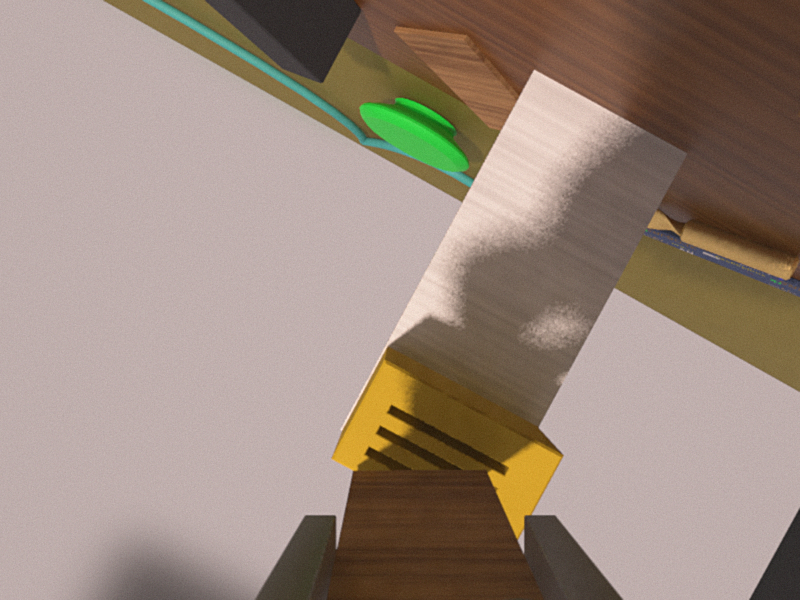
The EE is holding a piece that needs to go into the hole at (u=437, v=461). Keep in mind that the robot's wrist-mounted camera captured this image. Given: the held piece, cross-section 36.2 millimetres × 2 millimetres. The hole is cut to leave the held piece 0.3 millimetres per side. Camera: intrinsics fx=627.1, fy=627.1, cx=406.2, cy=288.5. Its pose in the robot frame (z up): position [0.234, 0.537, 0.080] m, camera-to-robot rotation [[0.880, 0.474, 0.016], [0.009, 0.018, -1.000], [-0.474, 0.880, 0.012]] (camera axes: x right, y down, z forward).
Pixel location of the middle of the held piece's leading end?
[419, 473]
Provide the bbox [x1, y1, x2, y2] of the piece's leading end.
[352, 469, 486, 477]
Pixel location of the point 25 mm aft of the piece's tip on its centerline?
[424, 509]
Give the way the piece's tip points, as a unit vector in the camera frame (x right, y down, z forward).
[-0.02, -0.04, 1.00]
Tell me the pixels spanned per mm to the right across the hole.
3.6
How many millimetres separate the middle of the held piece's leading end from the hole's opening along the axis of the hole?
2.1 mm
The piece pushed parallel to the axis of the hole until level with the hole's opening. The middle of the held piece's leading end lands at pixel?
[419, 471]
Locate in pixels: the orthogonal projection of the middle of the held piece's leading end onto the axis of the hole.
[437, 463]
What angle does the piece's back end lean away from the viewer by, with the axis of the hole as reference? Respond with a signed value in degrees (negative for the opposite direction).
+1
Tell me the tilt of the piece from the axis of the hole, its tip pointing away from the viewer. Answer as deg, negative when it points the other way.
-1
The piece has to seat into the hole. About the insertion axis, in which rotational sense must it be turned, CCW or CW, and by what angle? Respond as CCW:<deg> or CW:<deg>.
CW:28
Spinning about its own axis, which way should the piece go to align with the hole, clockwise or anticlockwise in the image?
It should go clockwise.
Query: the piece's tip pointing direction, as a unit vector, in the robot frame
[-0.02, -1.00, -0.01]
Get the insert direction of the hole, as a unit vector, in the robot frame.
[0.00, -1.00, 0.00]
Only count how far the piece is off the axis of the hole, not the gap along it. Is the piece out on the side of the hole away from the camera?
Yes
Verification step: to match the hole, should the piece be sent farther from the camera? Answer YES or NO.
NO
